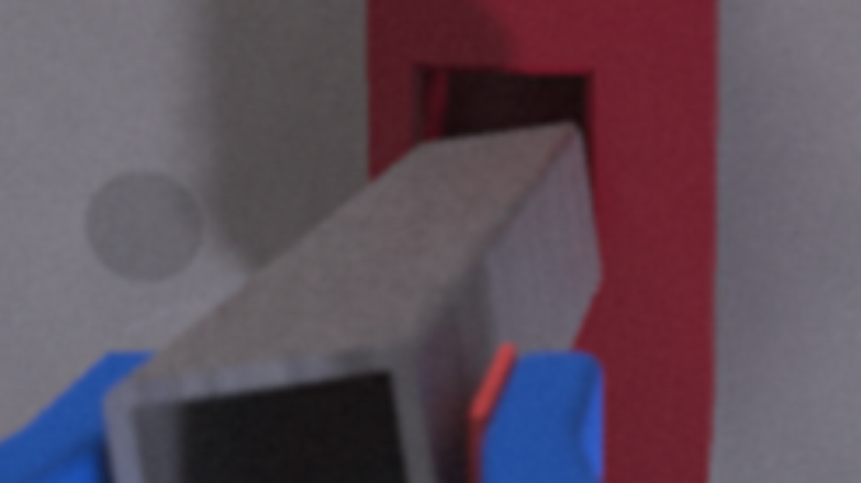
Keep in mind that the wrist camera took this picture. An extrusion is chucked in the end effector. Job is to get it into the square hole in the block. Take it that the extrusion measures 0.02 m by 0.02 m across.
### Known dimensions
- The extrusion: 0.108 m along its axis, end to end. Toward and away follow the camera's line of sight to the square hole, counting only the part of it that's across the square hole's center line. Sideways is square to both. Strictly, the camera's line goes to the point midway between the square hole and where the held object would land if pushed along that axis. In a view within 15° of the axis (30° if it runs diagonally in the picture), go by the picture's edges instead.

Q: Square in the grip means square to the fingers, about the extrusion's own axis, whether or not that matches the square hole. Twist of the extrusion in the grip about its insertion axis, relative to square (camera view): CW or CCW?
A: CCW

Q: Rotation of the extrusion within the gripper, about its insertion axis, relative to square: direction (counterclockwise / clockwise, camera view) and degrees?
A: counterclockwise, 9°

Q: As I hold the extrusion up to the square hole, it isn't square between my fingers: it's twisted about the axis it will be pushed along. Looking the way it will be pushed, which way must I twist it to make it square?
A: Clockwise

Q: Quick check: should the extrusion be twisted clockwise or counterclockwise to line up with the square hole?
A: clockwise

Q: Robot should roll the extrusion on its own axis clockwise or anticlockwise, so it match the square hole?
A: clockwise

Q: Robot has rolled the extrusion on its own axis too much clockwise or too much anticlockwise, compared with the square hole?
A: anticlockwise

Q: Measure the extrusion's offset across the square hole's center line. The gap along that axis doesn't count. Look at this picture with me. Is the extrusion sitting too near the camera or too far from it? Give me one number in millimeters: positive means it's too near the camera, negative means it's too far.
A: -3.6 mm

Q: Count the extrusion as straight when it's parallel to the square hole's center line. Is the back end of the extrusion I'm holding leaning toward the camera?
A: Yes.

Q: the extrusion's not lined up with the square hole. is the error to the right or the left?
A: to the right

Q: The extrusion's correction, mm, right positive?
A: -4.2 mm
